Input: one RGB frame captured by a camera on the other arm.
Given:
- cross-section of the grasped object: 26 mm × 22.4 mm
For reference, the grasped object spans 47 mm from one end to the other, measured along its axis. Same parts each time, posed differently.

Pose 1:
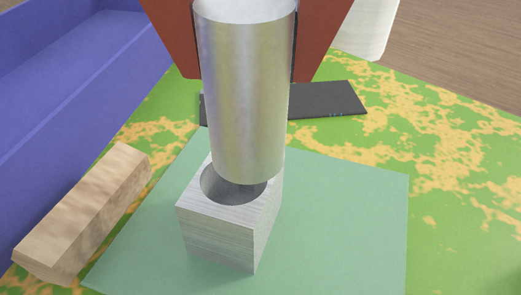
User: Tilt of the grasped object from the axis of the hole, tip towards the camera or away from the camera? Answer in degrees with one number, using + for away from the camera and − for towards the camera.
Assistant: 0

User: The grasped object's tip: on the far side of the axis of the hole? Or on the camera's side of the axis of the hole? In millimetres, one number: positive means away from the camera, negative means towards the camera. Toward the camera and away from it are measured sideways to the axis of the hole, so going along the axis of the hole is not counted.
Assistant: -2.4

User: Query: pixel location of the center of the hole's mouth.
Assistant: (233, 178)

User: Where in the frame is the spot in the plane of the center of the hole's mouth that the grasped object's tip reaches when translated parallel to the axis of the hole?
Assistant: (248, 182)

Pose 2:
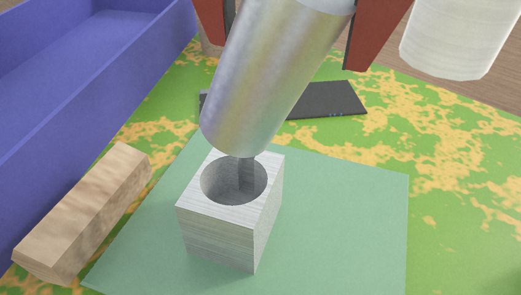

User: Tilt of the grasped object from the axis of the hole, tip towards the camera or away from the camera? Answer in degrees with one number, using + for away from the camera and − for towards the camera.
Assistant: +11

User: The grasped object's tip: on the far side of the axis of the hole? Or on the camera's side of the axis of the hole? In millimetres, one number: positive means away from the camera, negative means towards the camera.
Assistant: +1.2

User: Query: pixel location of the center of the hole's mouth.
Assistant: (233, 178)

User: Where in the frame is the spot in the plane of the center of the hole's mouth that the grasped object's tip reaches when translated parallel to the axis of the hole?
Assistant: (238, 175)

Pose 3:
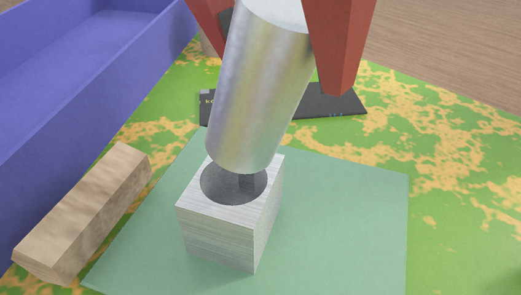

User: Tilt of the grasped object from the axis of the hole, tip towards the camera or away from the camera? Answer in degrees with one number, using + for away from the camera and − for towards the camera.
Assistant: +7

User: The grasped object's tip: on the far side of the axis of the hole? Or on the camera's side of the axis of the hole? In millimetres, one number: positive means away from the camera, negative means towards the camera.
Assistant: +1.3

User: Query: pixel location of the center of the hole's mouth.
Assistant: (233, 178)

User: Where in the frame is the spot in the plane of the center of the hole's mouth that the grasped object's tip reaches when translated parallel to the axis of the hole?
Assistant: (241, 175)

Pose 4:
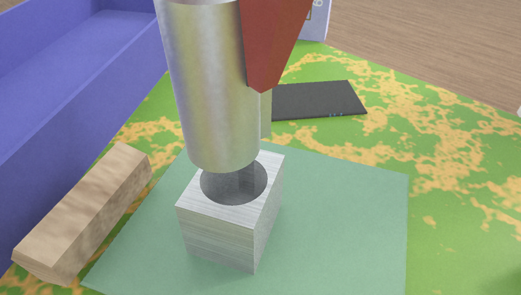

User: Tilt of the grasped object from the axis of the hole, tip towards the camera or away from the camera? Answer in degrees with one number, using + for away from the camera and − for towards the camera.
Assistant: +2

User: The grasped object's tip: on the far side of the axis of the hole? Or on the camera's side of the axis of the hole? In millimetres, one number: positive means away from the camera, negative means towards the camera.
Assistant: -0.8

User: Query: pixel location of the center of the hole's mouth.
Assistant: (233, 178)

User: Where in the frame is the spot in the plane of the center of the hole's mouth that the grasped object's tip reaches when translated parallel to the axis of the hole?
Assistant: (227, 180)

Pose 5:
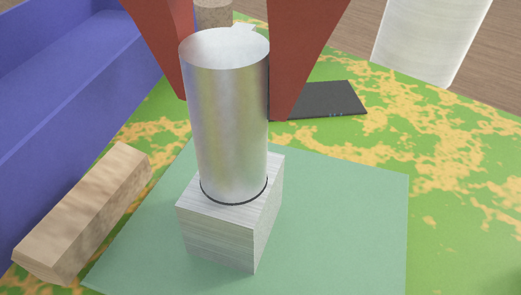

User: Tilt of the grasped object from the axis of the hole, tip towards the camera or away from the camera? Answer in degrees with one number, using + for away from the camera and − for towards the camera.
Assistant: 0

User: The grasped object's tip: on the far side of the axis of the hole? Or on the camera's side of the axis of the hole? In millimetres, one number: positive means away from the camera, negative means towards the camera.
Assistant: 0.0

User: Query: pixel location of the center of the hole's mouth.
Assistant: (233, 178)

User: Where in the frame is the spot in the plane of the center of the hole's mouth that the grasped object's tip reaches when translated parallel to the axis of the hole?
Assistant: (233, 178)

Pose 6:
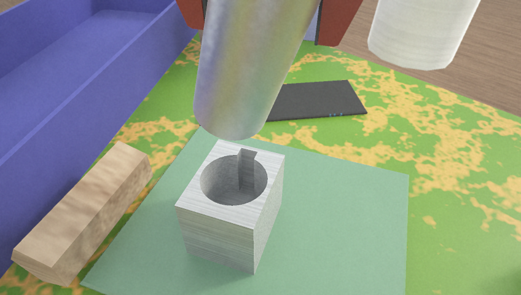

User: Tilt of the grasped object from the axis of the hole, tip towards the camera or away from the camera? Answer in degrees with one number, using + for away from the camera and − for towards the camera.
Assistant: +17

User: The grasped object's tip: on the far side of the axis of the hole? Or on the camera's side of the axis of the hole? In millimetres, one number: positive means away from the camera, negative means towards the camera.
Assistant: +5.5

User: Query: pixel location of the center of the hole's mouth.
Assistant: (233, 178)

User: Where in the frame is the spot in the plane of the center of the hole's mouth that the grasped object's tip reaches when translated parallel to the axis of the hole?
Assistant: (234, 166)
